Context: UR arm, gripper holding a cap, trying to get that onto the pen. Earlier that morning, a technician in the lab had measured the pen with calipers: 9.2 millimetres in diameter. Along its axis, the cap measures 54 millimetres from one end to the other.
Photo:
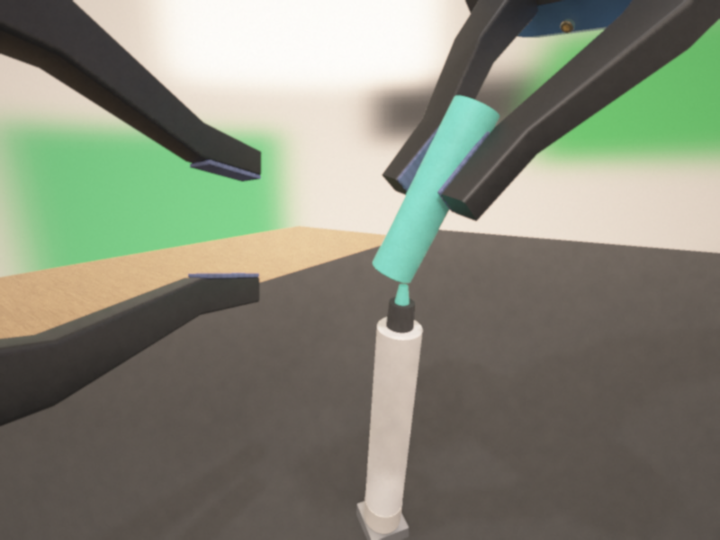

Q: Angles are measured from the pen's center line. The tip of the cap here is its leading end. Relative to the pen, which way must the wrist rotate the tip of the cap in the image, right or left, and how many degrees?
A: Right, 22 degrees
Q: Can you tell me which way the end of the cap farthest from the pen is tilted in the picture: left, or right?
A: Right
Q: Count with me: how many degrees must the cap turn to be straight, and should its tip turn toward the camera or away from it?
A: 6 degrees, away from the camera.
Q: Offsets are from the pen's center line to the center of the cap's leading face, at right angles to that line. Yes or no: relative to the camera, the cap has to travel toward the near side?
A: Yes
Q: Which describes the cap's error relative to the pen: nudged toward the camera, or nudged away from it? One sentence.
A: It's nudged away from the camera.
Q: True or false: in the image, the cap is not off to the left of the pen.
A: False
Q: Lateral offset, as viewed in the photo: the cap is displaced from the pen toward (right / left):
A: Left
